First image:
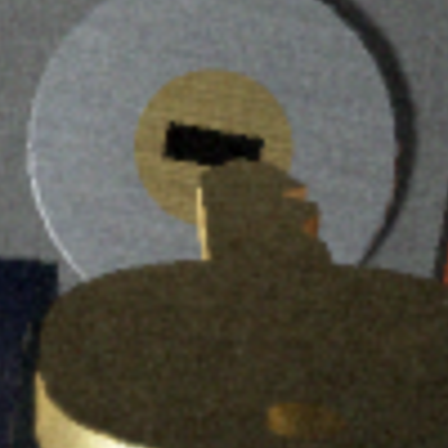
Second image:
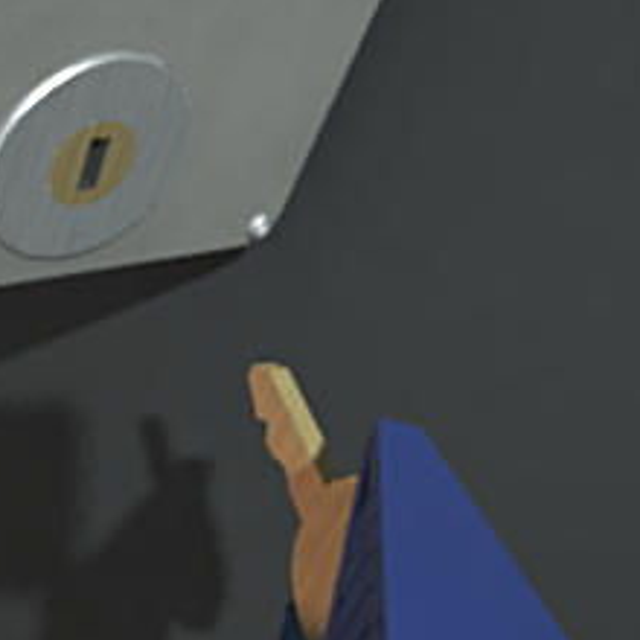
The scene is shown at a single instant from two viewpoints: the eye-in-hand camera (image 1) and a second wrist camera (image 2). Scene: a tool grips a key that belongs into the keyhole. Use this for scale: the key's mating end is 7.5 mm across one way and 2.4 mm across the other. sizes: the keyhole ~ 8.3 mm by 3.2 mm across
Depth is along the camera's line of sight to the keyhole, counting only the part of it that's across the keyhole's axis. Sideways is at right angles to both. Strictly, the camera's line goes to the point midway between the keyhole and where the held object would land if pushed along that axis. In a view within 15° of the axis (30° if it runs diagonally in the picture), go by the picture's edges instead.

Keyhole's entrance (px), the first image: [213, 148]
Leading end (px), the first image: [252, 177]
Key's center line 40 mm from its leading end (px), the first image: [300, 443]
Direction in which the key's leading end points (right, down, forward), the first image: [-0.01, -0.30, 0.95]
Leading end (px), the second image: [259, 370]
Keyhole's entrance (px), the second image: [93, 164]
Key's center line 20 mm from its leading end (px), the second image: [325, 508]
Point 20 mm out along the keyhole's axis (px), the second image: [178, 261]
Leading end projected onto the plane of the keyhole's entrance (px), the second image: [96, 182]
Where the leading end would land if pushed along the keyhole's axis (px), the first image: [251, 137]
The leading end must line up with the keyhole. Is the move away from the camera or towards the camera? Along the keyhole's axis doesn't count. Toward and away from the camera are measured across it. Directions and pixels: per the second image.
Towards
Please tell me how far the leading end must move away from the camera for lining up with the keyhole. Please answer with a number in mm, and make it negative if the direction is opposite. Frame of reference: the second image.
-3.1
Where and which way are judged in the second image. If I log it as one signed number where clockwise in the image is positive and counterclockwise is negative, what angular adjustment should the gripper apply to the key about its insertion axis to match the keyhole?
8°
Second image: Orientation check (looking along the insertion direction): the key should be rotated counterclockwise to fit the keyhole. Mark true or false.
False
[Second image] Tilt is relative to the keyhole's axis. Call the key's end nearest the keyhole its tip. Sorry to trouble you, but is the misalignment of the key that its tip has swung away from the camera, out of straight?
Yes
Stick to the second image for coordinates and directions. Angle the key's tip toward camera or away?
toward
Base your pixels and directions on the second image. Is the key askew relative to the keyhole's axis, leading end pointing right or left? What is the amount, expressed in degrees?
Right, 13°
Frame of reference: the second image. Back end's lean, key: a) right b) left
b
